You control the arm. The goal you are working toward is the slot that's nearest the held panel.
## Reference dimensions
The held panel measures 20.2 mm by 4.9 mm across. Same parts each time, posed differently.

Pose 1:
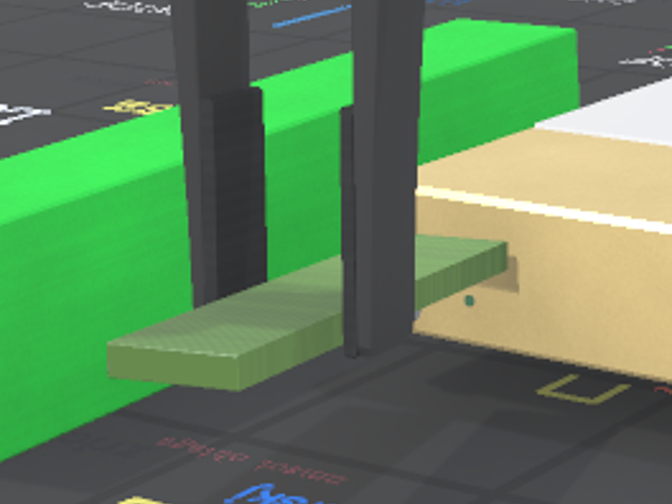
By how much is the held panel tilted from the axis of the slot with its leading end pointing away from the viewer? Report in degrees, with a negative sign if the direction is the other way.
17

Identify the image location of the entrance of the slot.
[467, 266]

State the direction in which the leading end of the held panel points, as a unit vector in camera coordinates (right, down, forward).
[0.31, -0.22, 0.92]

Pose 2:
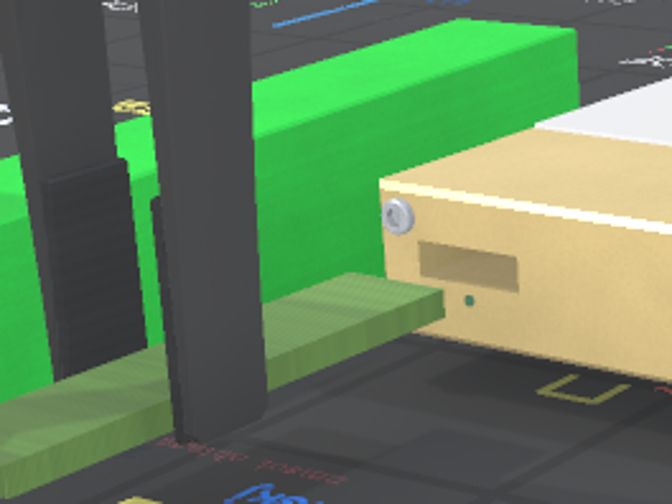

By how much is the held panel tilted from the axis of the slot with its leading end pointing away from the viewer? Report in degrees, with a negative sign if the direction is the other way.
0

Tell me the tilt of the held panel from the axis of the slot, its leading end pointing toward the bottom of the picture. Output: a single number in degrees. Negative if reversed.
0

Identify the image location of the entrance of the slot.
[467, 266]

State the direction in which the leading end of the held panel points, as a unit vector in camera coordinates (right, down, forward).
[0.55, -0.29, 0.78]

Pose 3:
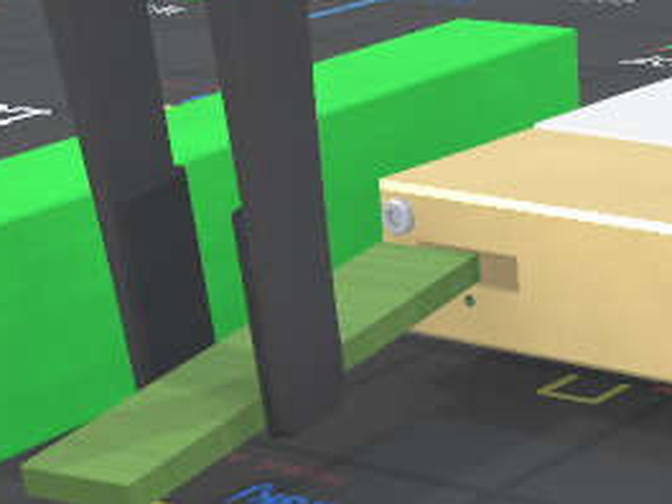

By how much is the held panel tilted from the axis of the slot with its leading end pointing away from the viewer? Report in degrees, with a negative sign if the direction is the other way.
3

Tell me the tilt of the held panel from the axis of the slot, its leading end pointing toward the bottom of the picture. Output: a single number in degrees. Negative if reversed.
-8

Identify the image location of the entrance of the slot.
[467, 266]

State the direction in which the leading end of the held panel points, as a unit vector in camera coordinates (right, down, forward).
[0.45, -0.40, 0.80]

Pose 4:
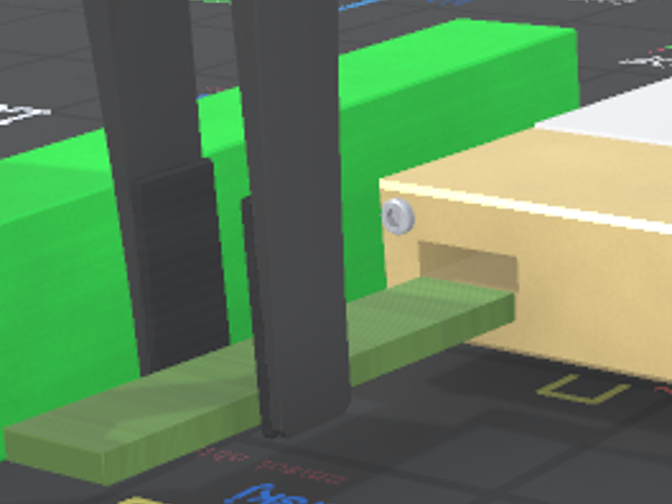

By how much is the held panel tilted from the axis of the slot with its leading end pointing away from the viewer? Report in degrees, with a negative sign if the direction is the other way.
1

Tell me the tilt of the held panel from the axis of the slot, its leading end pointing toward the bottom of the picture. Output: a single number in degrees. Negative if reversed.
1

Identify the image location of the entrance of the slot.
[467, 266]

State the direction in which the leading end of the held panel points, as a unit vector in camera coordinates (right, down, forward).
[0.55, -0.27, 0.79]

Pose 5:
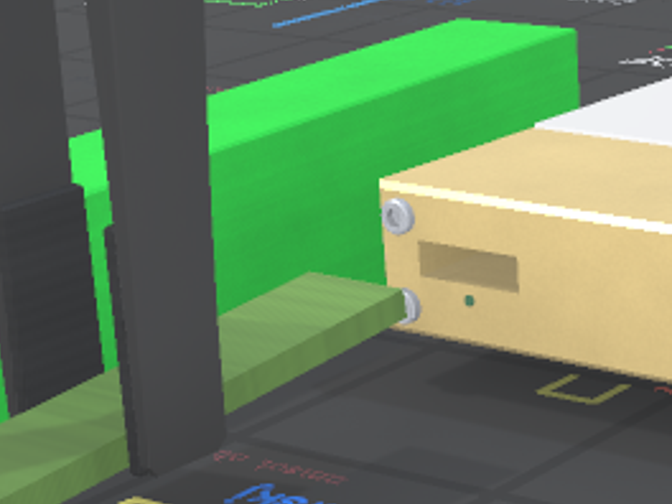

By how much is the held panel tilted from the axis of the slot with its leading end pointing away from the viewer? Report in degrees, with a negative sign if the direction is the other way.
-2

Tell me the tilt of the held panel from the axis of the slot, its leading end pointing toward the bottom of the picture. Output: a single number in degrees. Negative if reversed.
-4

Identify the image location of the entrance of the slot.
[467, 266]

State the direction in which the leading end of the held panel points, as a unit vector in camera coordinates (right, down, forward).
[0.55, -0.37, 0.75]

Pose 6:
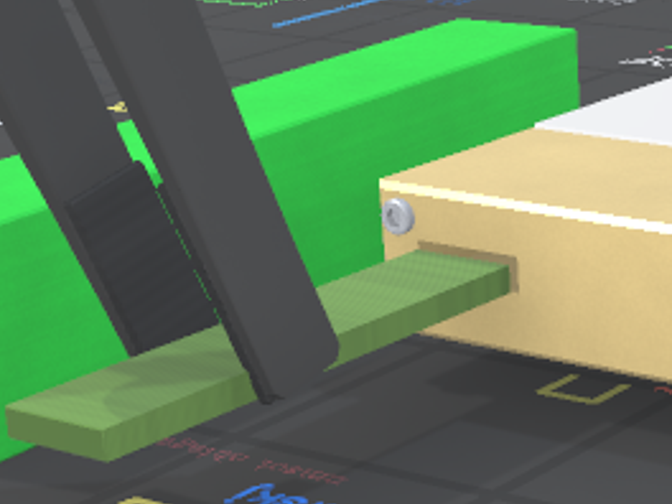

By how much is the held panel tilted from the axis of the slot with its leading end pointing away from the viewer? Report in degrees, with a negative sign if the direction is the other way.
0

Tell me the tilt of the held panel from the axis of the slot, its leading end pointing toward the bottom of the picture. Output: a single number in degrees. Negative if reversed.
0

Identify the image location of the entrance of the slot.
[467, 266]

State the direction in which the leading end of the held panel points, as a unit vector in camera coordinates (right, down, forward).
[0.55, -0.29, 0.78]

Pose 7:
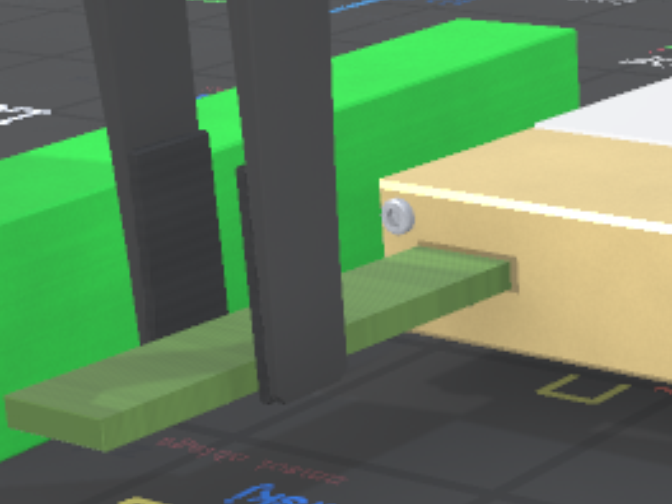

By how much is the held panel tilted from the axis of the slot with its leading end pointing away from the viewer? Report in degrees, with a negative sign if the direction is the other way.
0

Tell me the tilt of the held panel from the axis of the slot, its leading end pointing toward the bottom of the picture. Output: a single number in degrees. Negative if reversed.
0

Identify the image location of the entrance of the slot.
[467, 266]

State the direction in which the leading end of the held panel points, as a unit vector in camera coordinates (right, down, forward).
[0.55, -0.28, 0.78]

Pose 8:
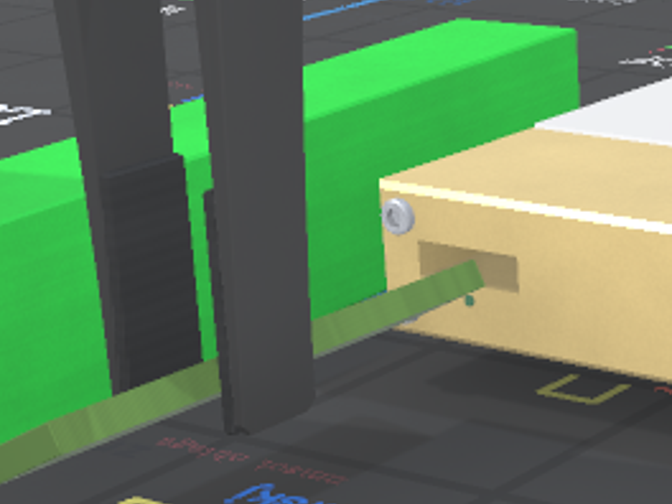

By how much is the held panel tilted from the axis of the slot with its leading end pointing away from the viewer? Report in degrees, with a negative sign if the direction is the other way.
1

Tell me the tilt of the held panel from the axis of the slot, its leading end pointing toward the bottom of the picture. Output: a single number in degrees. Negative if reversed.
0

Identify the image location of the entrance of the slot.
[467, 266]

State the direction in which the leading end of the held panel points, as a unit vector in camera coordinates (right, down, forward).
[0.55, -0.28, 0.79]
